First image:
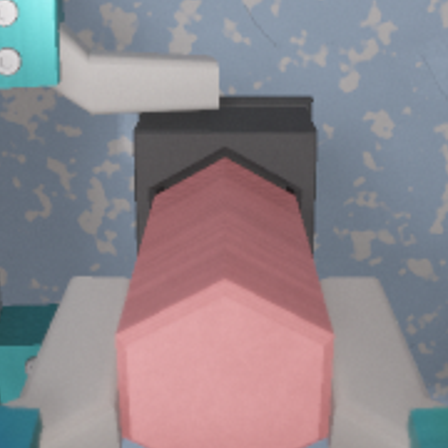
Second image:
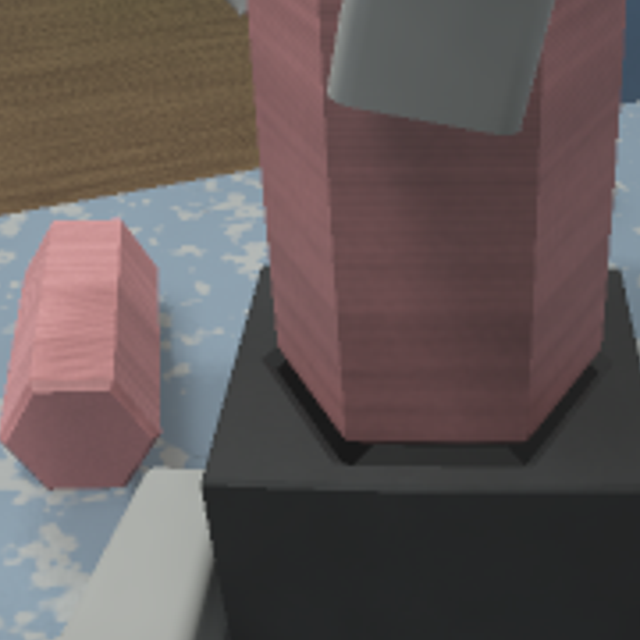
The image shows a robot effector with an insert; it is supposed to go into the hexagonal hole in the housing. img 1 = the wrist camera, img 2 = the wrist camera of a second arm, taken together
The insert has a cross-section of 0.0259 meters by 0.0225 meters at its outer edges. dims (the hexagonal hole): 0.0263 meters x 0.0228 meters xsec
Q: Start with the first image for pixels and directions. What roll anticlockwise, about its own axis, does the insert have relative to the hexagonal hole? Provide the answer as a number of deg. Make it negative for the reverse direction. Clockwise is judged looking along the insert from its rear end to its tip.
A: 0
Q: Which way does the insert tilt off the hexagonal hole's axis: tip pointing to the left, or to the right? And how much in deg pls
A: 0°
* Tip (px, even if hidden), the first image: [225, 232]
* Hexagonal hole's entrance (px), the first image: [225, 230]
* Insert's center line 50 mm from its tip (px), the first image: [224, 394]
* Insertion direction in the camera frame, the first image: [-0.01, -0.18, 0.98]
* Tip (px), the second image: [439, 360]
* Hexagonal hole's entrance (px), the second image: [437, 362]
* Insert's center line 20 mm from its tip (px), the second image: [437, 135]
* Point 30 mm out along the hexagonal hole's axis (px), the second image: [436, 5]
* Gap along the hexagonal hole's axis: 0.2 mm
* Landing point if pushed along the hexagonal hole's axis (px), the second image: [439, 362]
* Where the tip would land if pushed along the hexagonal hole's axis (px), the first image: [225, 231]
